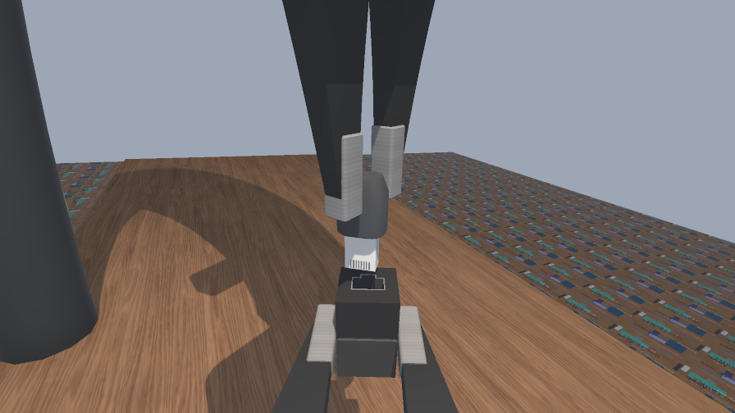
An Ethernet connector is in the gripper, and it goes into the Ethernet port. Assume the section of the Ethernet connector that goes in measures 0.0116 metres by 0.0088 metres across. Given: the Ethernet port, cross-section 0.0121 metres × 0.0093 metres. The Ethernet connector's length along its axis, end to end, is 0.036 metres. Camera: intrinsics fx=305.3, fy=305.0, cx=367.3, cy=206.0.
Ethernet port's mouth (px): (368, 283)
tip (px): (362, 265)
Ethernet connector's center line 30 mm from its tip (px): (362, 191)
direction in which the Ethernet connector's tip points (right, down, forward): [-0.02, 0.93, 0.36]
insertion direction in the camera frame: [-0.02, 0.93, 0.37]
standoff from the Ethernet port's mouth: 8 mm
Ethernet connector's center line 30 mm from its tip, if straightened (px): (362, 191)
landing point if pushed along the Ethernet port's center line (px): (361, 282)
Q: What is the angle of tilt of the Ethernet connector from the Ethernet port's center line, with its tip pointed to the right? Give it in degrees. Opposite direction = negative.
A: 0
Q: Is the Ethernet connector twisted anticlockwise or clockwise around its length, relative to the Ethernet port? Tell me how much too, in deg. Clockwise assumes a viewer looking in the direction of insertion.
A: clockwise, 12 deg
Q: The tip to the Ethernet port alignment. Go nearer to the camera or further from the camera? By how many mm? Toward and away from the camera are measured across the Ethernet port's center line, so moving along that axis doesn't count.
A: nearer, 1 mm
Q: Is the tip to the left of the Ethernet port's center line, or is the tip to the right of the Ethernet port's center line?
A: left
